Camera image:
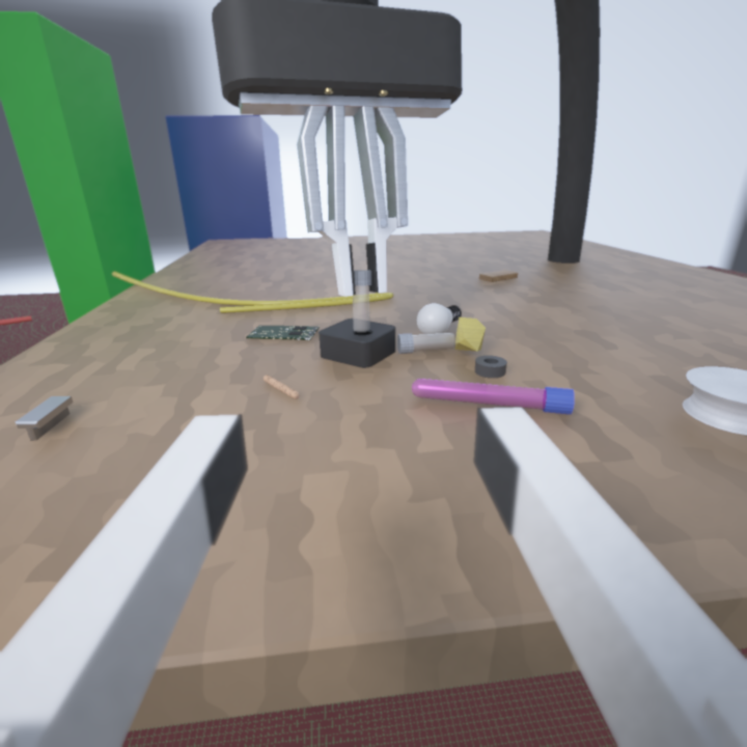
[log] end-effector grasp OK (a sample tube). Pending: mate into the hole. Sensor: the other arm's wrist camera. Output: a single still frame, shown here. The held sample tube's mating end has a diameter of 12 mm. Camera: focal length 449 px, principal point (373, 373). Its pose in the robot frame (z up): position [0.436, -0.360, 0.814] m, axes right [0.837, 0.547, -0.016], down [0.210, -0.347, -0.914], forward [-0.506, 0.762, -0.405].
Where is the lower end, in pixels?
(361, 330)
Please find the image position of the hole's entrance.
(362, 332)
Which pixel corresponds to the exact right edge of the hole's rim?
(371, 332)
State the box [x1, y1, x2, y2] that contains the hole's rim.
[353, 329, 371, 335]
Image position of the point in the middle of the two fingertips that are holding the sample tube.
(362, 293)
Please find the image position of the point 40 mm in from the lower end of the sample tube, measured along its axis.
(360, 273)
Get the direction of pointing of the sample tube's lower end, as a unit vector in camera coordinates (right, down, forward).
[0.00, 0.96, 0.27]
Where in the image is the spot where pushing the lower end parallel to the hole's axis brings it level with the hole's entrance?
(361, 332)
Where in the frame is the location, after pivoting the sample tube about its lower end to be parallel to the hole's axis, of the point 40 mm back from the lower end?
(359, 274)
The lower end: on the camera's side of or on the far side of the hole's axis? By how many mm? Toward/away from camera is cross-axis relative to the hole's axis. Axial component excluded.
Can't tell exactly from this view: somewhere between 5 mm to the camera's side and 5 mm to the far side. A closer look or another angle would help.
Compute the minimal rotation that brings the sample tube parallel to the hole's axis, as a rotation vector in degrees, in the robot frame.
[7, 4, 0]
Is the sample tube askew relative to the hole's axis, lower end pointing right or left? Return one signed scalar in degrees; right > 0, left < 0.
-1
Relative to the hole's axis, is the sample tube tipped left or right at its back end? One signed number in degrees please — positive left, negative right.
-1
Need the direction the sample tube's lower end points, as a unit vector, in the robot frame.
[0.07, -0.12, -0.99]
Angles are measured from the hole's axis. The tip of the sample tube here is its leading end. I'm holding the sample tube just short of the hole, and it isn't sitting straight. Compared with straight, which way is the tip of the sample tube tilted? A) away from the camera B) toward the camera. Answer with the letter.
B
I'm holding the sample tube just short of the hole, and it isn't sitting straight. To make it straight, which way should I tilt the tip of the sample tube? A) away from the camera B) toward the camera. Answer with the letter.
A
